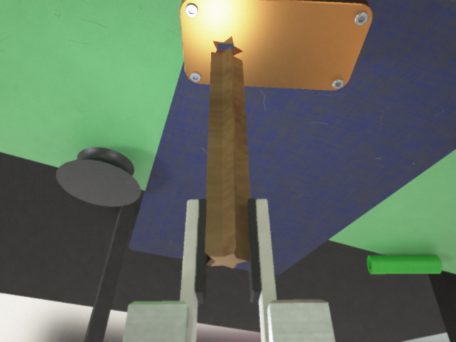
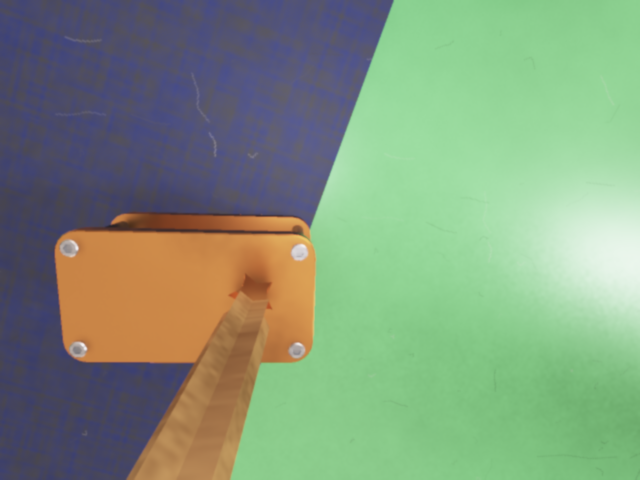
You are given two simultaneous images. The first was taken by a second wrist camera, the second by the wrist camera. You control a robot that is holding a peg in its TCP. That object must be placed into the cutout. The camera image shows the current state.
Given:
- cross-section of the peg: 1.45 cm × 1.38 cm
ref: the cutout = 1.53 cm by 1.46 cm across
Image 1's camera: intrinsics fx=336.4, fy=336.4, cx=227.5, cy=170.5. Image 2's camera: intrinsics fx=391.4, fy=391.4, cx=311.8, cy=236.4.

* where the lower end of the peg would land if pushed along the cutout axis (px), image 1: [226, 46]
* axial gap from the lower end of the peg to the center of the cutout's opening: 9.8 mm
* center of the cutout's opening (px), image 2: [252, 295]
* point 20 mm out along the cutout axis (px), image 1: [224, 77]
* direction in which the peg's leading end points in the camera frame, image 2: [0.00, -0.19, 0.98]
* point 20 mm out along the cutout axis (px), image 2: [245, 319]
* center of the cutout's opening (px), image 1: [226, 50]
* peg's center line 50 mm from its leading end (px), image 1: [226, 143]
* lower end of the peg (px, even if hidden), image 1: [225, 59]
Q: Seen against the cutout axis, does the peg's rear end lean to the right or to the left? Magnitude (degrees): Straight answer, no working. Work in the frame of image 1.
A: right, 3°
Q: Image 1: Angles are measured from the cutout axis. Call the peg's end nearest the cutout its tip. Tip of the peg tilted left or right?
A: Left
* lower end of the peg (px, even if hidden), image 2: [249, 312]
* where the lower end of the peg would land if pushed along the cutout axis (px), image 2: [252, 301]
